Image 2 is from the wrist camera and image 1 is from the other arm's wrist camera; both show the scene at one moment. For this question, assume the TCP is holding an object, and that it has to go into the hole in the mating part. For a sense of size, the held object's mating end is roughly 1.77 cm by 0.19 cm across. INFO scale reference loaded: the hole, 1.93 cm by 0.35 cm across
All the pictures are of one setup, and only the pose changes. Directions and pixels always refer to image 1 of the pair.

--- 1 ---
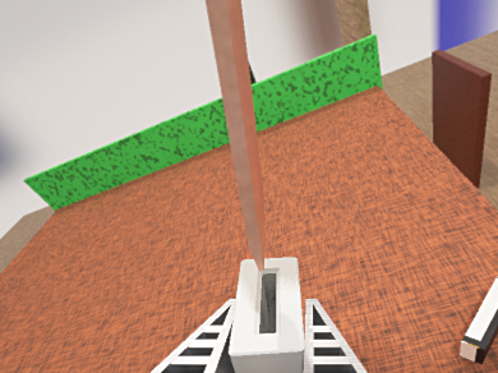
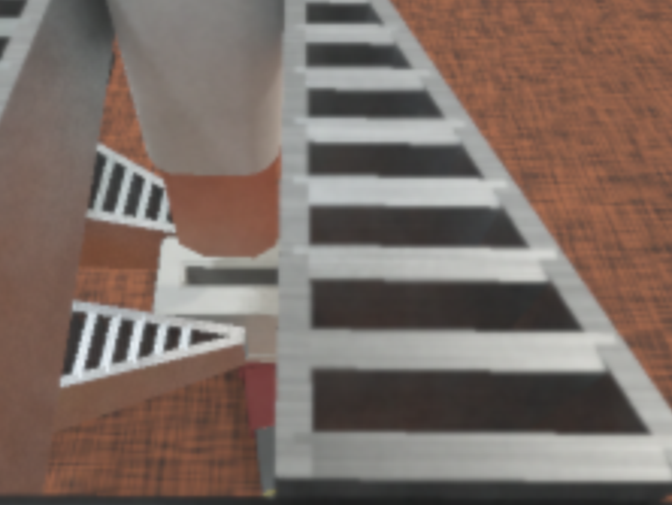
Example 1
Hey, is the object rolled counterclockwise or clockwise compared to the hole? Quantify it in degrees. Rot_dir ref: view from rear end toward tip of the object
0.0°

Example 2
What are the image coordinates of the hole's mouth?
(268, 297)

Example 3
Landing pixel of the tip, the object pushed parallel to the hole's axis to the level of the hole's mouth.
(268, 297)

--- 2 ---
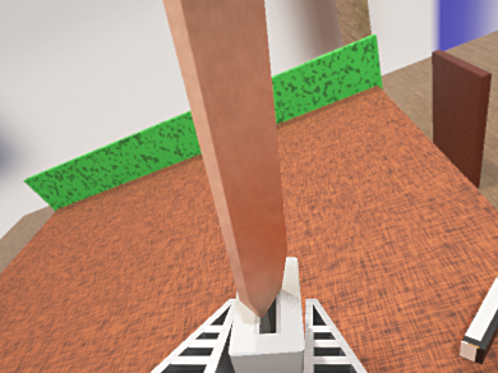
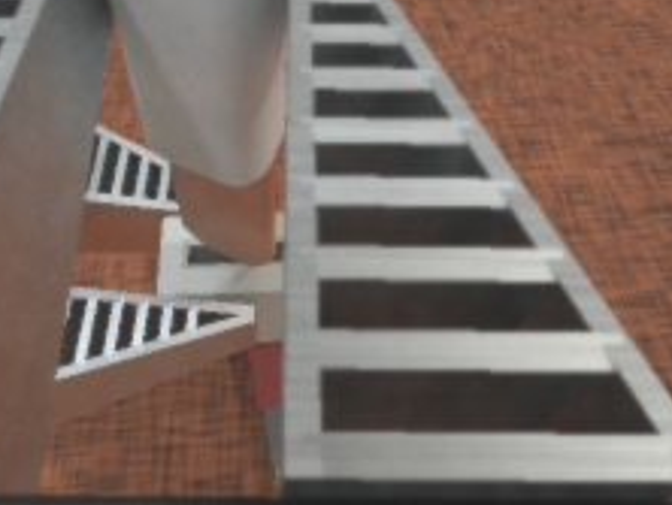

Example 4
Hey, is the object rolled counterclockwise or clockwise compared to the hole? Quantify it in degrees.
24.1° clockwise

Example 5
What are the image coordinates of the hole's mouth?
(268, 297)

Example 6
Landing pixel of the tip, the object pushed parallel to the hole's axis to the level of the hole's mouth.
(270, 302)

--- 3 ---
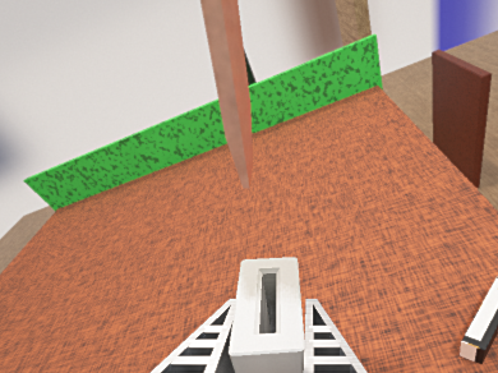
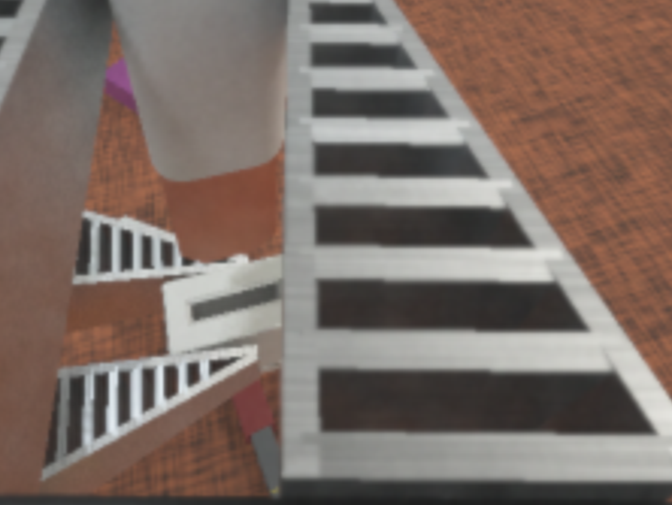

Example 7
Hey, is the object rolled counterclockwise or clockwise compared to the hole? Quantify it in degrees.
0.0°

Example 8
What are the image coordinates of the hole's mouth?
(268, 297)

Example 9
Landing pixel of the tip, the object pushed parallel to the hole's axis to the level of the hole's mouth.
(266, 297)

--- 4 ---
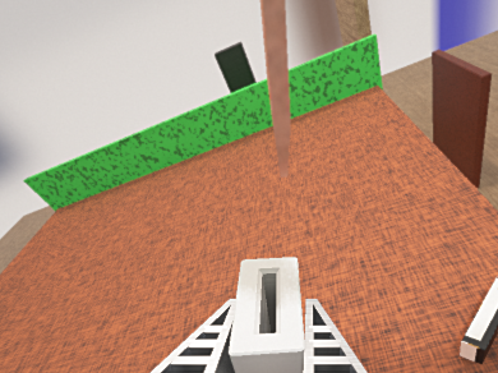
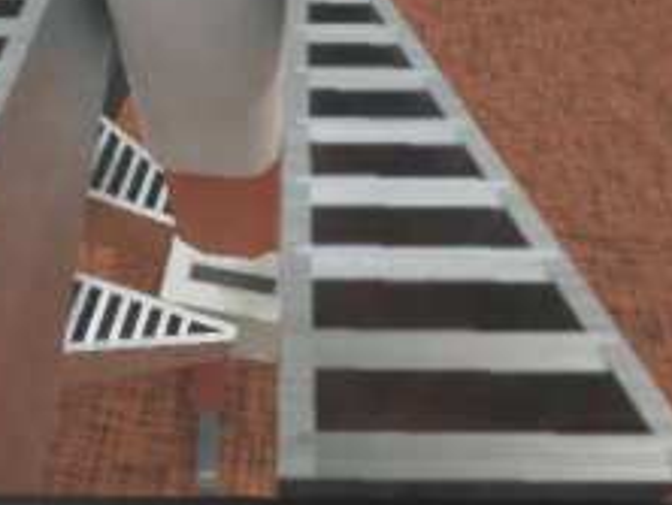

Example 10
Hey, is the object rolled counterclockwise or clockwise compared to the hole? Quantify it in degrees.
2.8° counterclockwise

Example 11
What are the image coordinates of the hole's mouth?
(268, 297)

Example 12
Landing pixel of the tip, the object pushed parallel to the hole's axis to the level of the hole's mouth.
(291, 302)

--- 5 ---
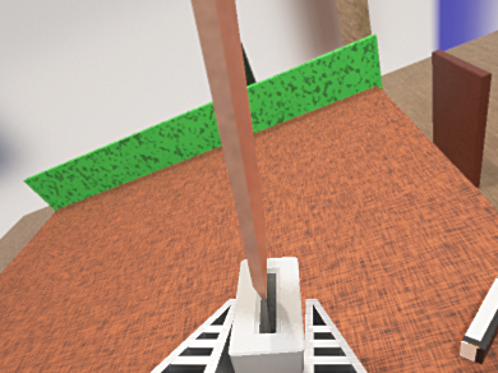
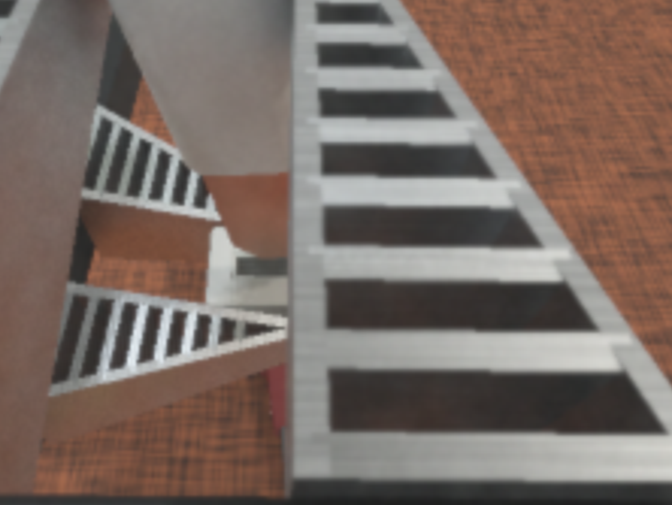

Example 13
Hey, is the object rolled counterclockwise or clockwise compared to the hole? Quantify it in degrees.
0.0°

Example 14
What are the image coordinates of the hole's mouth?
(268, 297)

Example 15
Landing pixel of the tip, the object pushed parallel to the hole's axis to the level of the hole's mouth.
(266, 297)
